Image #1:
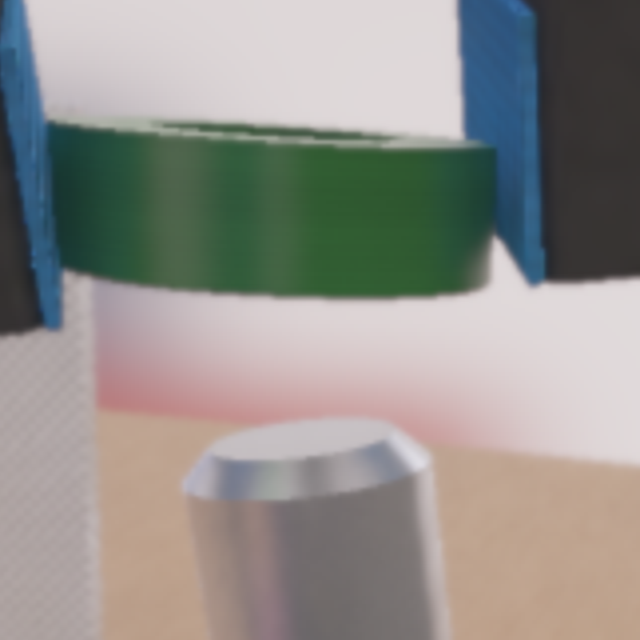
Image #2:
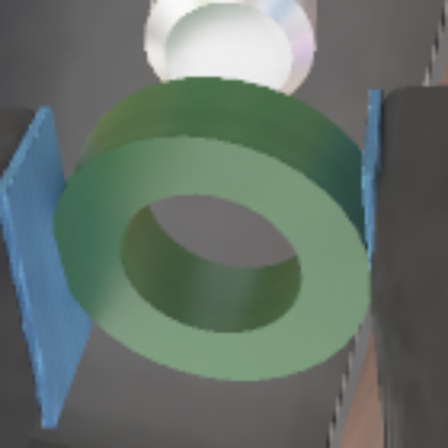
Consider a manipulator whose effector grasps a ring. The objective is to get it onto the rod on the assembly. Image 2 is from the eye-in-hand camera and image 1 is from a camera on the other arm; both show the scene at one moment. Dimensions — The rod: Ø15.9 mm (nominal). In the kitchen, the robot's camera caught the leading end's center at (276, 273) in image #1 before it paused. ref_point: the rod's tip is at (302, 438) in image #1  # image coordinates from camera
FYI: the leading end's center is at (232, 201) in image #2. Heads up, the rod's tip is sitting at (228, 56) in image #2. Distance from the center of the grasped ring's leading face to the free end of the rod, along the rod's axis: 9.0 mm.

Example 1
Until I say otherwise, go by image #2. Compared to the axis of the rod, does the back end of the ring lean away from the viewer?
Yes
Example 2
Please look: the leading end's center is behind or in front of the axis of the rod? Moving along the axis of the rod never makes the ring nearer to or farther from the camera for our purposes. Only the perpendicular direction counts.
Behind
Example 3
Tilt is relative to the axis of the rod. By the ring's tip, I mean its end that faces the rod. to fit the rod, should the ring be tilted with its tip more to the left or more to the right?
left
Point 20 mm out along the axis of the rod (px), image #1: (254, 100)
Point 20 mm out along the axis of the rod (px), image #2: (209, 193)
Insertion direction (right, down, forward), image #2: [0.00, -0.62, 0.79]
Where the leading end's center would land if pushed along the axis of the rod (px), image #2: (239, 142)
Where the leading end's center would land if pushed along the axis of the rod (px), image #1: (295, 410)
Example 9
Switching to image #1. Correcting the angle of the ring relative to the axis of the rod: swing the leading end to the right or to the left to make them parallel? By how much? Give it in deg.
9° right
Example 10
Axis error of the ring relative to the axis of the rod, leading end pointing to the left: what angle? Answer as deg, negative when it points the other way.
+9
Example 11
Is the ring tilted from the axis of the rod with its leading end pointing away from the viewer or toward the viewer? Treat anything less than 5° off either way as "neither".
neither
